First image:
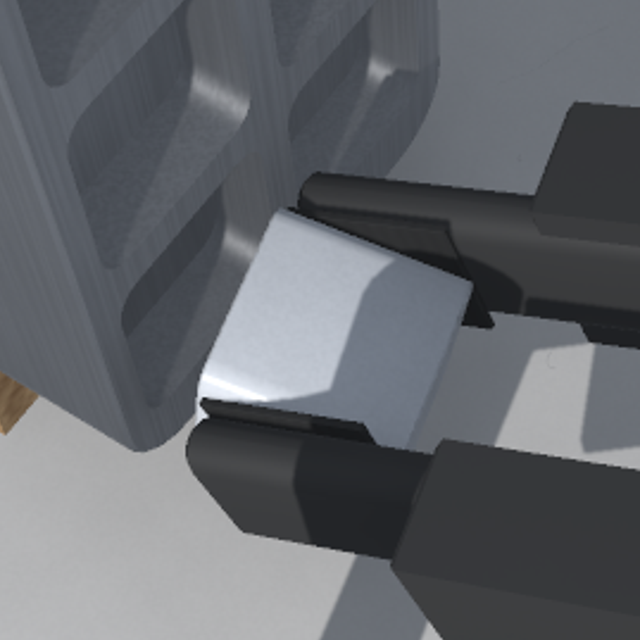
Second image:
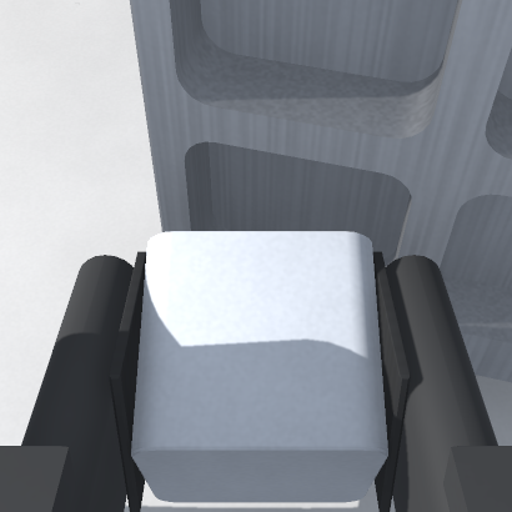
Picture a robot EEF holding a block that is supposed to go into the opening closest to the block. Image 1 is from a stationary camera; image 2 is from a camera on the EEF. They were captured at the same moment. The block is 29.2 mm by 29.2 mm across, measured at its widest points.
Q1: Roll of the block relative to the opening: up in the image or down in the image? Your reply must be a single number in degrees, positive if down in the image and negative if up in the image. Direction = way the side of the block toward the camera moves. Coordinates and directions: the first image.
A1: 0

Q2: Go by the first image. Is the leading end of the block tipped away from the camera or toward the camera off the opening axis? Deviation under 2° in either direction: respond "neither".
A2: Toward

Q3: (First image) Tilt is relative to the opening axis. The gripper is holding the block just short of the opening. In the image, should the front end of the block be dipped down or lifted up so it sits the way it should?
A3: up

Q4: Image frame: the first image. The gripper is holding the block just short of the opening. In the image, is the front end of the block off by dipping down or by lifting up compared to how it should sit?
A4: down

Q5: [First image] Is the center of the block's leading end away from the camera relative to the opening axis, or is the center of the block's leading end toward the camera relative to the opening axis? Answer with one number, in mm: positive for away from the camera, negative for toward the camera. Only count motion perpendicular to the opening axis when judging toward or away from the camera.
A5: 2

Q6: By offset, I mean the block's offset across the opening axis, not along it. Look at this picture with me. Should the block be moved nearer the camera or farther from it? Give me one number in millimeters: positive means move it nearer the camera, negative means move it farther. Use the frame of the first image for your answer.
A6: +2 mm
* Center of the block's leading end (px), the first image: (235, 335)
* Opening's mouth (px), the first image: (203, 283)
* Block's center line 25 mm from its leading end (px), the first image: (407, 401)
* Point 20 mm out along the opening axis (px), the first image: (325, 353)
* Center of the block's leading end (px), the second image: (259, 282)
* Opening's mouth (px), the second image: (291, 234)
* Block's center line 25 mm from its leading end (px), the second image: (259, 457)
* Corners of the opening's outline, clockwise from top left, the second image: (182, 136), (417, 179), (383, 316), (195, 277)
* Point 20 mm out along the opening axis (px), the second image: (258, 350)
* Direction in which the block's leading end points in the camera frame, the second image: [0.00, -0.89, 0.46]
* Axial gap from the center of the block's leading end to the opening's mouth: 7 mm
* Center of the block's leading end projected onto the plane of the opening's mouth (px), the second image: (271, 245)
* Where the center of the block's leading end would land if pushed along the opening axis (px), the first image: (193, 311)
